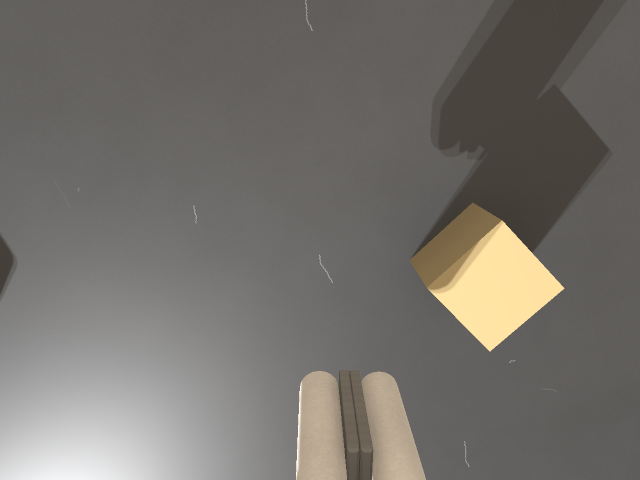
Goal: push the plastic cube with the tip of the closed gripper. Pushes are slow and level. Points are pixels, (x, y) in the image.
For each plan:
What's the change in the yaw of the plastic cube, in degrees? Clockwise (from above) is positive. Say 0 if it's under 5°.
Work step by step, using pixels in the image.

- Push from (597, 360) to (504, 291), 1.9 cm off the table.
Center of mass: (480, 273)
The line of the push goes through the center of mass.
That leaves almost no lever to turn it.
Answer: 0
